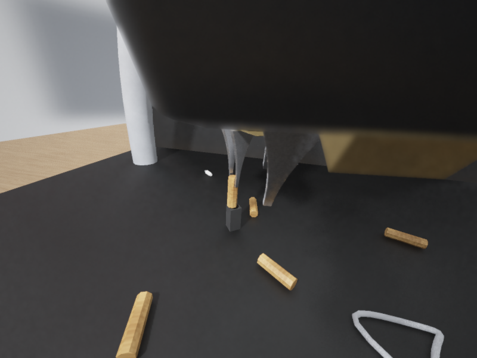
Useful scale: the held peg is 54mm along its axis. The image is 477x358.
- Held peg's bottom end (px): (231, 205)
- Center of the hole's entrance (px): (233, 206)
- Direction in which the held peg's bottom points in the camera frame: [-0.06, 0.93, 0.36]
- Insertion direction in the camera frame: [-0.05, 0.91, 0.41]
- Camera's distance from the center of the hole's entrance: 31.7 cm
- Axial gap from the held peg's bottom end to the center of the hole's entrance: 1 mm
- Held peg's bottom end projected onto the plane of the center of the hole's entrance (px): (231, 206)
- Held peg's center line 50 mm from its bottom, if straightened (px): (232, 179)
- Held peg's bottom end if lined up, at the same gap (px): (233, 205)

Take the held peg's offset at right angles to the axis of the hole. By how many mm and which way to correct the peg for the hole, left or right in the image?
4 mm right

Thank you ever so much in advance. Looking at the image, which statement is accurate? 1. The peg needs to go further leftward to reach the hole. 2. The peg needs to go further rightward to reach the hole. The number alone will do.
2

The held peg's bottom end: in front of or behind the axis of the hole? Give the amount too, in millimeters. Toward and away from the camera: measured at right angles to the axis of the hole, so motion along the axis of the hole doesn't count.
Hard to tell from this view: somewhere between 6 mm in front and 7 mm behind. A closer look or another angle would help.
